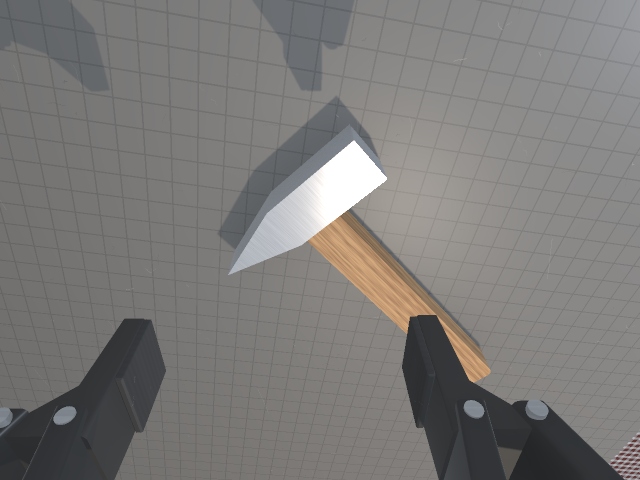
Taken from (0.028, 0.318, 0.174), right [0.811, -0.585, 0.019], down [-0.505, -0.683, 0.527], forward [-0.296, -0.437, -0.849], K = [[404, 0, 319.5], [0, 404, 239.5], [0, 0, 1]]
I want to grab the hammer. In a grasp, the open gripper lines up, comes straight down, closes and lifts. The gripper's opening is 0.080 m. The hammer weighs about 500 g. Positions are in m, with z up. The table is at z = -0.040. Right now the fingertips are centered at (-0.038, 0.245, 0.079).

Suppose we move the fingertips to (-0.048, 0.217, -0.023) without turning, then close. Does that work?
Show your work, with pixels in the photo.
Open fingertips: (239, 247) and (378, 245)
Their height above the table: 0.017 m
Way in: a finger hits the hammer at (236, 260).
Answer: No.

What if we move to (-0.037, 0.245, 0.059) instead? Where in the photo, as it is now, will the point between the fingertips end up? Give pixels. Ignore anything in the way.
(287, 301)

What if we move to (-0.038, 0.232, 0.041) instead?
(307, 294)

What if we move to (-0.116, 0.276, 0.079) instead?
(51, 388)

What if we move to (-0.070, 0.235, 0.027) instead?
(247, 301)
